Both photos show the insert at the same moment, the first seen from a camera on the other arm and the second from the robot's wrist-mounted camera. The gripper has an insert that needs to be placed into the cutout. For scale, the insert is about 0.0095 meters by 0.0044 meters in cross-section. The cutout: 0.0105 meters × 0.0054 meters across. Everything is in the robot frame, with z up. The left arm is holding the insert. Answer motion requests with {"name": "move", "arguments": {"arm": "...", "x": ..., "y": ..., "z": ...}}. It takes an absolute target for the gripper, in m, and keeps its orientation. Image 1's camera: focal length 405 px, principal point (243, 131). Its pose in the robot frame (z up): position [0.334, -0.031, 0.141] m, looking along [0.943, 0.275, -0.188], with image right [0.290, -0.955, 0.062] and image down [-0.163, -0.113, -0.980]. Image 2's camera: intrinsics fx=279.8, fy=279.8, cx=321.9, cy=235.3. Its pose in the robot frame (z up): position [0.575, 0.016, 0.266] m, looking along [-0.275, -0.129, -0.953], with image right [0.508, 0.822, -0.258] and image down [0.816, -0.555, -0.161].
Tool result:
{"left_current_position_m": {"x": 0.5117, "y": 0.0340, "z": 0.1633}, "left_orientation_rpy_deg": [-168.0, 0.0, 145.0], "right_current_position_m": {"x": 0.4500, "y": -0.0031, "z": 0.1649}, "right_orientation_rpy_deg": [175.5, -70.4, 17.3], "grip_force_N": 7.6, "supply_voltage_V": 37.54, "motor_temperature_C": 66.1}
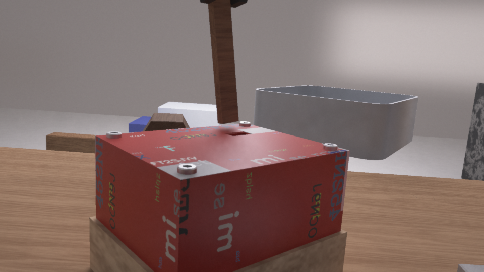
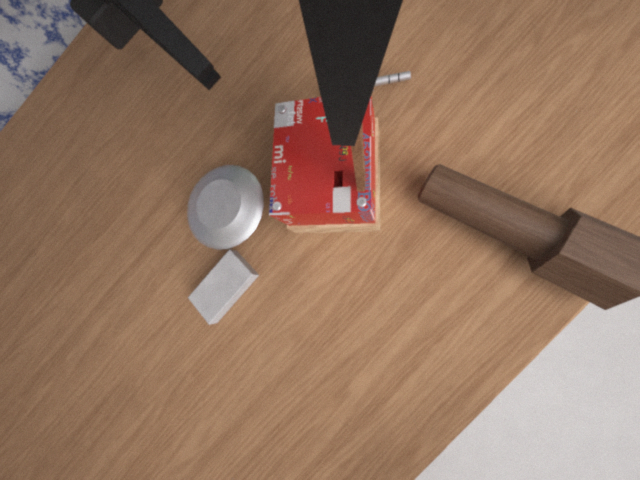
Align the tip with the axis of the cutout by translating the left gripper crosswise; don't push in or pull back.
{"name": "move", "arguments": {"arm": "left", "x": 0.4991, "y": 0.0246, "z": 0.1633}}

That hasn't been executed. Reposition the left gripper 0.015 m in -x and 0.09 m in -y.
{"name": "move", "arguments": {"arm": "left", "x": 0.4967, "y": -0.0560, "z": 0.1633}}

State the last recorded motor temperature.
66.1 C
